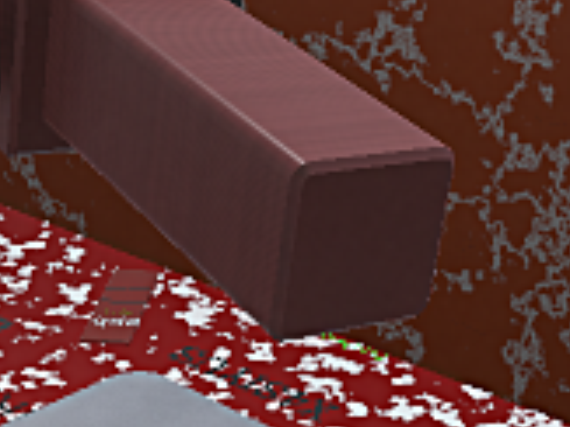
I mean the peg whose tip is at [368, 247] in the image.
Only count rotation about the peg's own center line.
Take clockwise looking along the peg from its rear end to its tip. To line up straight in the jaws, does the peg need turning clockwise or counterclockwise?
Clockwise
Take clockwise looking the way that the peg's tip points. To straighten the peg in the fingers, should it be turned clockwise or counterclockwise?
Clockwise
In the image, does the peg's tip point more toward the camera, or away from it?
Toward
